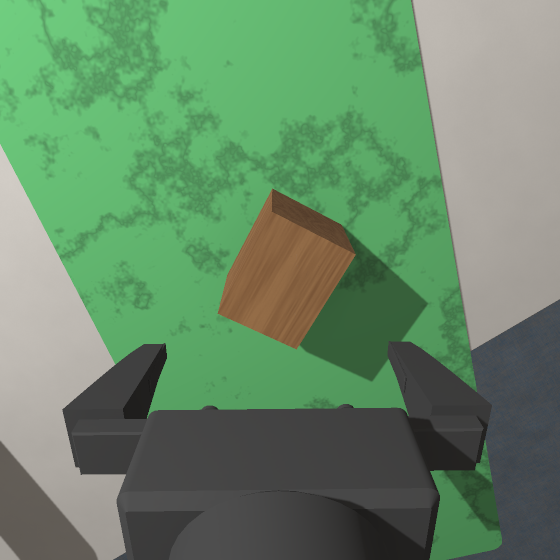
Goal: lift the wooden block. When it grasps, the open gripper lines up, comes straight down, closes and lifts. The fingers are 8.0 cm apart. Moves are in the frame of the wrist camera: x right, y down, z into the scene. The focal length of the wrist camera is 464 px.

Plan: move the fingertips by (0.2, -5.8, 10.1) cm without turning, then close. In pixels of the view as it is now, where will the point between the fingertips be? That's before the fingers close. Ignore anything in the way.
(281, 222)

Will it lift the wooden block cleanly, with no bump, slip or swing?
No.

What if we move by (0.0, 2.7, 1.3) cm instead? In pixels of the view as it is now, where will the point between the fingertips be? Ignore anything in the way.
(277, 413)

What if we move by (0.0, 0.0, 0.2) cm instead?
(277, 348)

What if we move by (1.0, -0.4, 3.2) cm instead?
(300, 327)

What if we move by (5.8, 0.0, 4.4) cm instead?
(405, 334)

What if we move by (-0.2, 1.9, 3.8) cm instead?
(272, 379)

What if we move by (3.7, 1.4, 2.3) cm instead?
(366, 375)

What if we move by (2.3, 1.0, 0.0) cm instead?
(340, 377)
